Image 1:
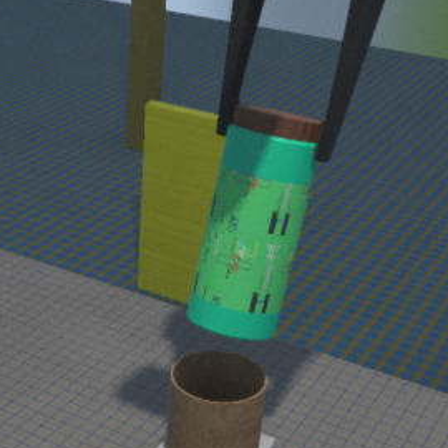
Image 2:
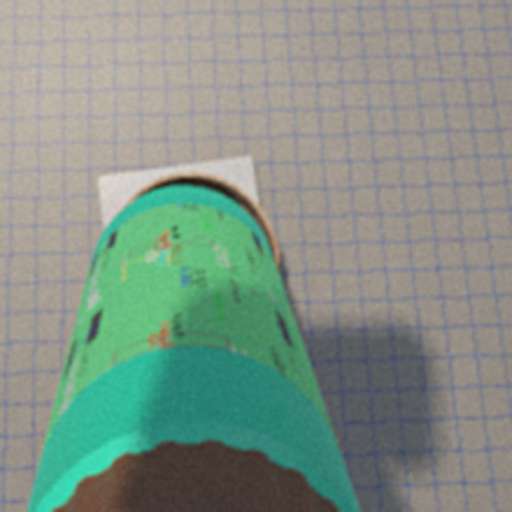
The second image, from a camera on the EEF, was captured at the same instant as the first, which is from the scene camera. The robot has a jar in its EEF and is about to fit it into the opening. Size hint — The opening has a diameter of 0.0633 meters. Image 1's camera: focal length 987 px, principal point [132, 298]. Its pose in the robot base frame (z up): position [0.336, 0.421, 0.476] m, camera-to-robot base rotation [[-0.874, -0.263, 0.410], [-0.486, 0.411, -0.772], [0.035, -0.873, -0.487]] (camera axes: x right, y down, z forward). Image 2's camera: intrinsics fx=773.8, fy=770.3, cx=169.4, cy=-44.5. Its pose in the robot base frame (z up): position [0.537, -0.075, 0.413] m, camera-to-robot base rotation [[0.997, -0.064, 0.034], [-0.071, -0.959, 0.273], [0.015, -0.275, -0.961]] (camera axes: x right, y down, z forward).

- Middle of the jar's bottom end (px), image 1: [229, 325]
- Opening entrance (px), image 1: [218, 375]
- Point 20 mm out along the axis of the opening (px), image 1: [221, 350]
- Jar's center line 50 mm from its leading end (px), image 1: [247, 253]
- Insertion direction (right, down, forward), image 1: [-0.03, 0.87, 0.49]
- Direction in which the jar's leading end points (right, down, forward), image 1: [-0.20, 0.94, 0.27]
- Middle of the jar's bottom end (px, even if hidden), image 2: [182, 276]
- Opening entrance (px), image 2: [191, 262]
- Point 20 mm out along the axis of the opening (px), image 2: [194, 268]
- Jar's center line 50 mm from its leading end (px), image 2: [185, 356]
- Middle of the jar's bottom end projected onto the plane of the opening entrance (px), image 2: [178, 262]
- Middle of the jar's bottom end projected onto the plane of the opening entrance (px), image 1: [224, 378]
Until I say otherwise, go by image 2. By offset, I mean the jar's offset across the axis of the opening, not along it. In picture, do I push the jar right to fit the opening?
Yes
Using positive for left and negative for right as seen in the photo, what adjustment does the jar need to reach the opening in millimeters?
-4.8 mm
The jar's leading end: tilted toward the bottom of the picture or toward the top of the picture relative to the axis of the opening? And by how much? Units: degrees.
Up, 16 degrees
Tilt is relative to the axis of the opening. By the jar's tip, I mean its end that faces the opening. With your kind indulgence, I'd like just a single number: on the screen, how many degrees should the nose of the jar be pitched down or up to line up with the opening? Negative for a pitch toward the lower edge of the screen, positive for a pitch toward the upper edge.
-16°
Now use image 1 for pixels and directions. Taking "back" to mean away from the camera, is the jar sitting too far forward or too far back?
too far forward
